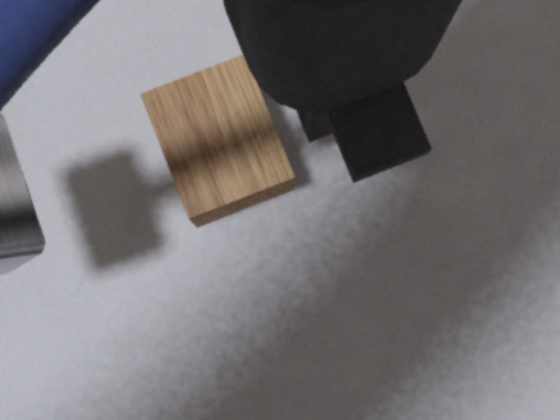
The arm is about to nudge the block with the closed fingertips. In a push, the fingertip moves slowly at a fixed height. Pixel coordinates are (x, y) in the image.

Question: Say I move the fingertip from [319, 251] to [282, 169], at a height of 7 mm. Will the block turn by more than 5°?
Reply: Yes.
